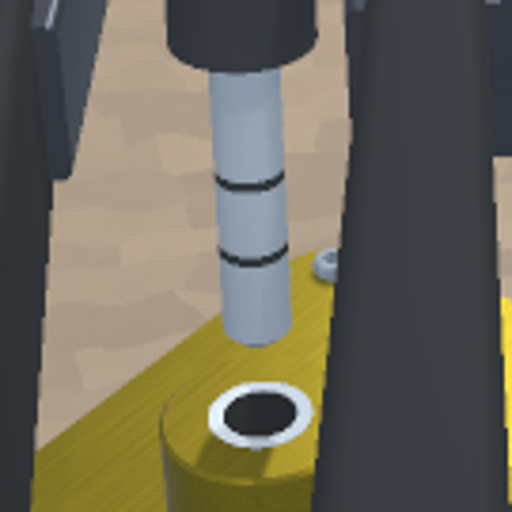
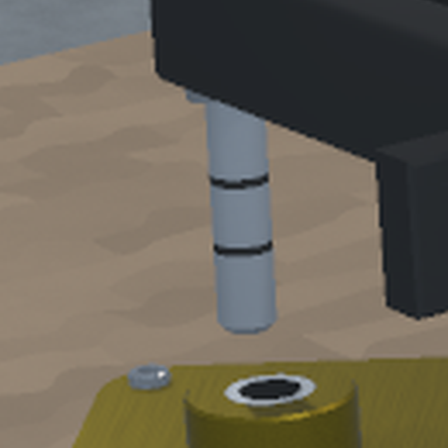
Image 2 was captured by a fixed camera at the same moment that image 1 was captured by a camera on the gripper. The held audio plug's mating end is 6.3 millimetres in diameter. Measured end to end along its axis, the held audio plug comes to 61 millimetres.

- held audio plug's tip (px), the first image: [257, 333]
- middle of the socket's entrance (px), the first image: [260, 414]
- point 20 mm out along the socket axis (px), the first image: [244, 222]
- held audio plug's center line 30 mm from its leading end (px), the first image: [242, 38]
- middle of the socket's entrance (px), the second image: [270, 389]
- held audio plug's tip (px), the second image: [248, 328]
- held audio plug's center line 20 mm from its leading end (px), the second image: [237, 149]
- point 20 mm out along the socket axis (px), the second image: [255, 211]
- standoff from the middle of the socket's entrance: 6 mm
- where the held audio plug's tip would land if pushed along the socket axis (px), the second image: [252, 380]
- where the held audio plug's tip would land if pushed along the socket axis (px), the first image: [262, 387]
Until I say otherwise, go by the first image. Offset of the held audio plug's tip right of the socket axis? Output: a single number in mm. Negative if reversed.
0
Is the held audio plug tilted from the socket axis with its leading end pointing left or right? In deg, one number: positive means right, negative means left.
-1
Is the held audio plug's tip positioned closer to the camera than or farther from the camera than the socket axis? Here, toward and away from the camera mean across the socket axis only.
farther
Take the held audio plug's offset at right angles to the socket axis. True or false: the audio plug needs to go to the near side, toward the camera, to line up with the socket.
True
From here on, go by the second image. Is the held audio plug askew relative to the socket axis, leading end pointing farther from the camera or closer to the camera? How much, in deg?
closer, 1 degree
